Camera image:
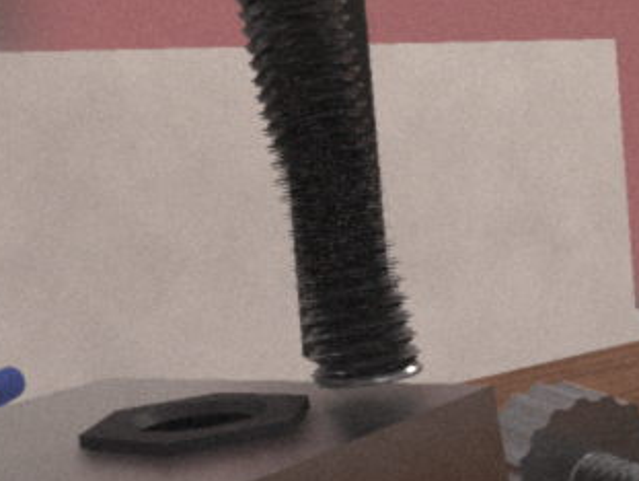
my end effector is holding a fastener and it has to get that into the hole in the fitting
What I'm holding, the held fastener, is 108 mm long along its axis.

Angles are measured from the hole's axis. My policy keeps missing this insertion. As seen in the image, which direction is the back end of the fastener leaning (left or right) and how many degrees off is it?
Left, 2 degrees
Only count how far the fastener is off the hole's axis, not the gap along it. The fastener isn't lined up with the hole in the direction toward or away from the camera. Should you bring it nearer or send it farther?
Nearer
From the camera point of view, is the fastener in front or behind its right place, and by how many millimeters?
Behind, 13.3 mm
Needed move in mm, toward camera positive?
13.3 mm
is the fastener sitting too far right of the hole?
yes
